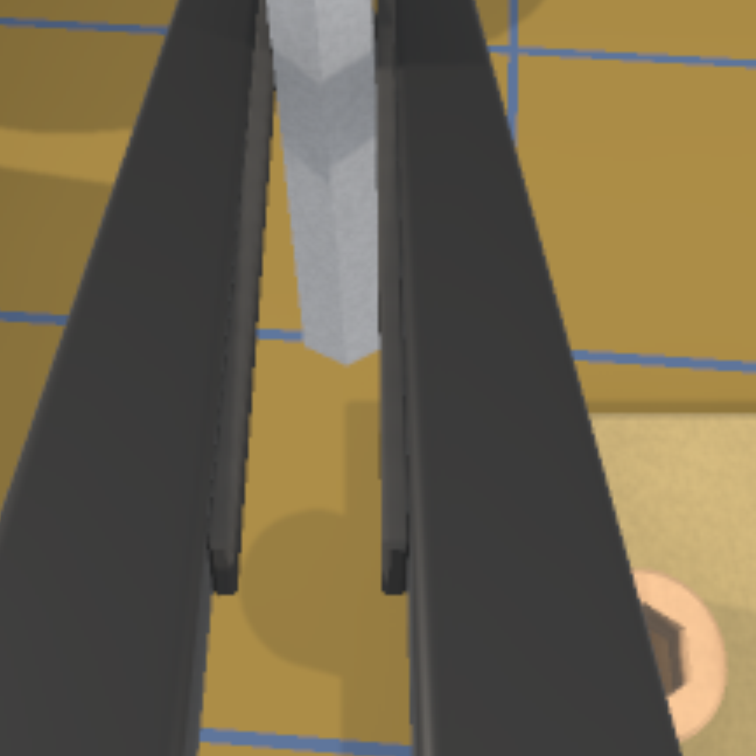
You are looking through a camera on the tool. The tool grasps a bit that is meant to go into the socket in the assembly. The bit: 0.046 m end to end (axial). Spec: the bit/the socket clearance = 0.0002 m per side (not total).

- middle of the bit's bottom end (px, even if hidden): [348, 329]
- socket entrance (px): [649, 653]
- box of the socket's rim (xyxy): [607, 605, 691, 703]
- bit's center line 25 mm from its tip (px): [324, 44]
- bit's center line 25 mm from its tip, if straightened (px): [336, 183]
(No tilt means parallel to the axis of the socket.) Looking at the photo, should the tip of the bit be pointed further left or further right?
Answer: It should be pointed further left.
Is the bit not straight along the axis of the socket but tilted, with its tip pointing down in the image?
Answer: yes
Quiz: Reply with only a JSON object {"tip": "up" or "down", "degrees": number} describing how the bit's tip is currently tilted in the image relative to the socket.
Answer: {"tip": "down", "degrees": 24}
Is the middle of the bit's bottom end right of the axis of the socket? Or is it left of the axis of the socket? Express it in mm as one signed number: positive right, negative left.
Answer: -23
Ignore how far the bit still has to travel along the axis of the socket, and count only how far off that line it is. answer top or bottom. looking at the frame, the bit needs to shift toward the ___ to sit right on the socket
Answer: bottom
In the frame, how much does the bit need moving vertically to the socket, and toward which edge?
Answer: 17 mm, toward the bottom edge
